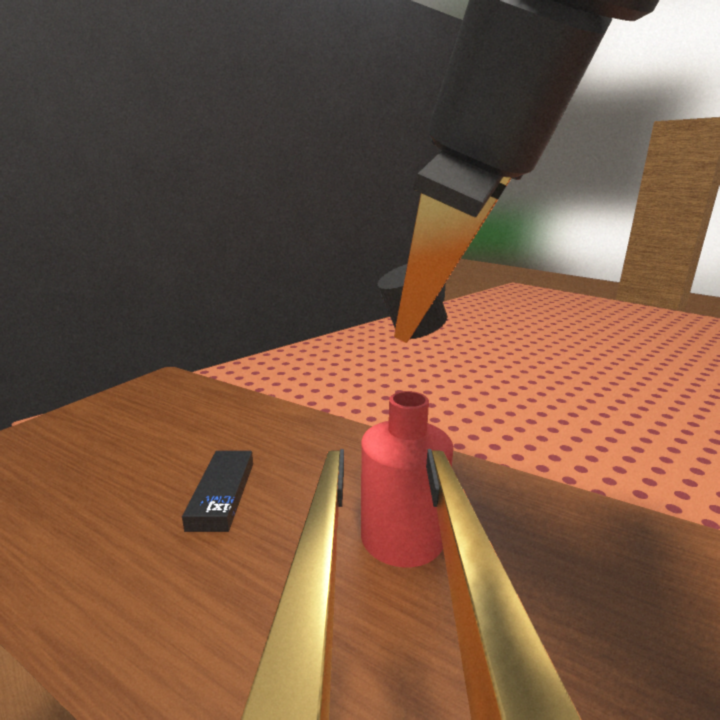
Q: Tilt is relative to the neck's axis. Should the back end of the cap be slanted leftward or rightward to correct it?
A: It should be slanted rightward.
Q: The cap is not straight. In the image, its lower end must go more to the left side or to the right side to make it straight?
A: left
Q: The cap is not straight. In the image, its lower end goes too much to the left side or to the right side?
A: right
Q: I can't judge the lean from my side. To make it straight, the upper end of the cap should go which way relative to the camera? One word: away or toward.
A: away
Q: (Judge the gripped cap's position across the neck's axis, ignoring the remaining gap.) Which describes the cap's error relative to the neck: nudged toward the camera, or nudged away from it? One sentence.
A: It's nudged away from the camera.
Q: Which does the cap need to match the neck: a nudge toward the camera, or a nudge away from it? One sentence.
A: It needs a nudge toward the camera.
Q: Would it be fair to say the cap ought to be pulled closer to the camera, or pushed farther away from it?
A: pulled
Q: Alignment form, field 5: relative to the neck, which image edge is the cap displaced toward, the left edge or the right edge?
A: Right edge
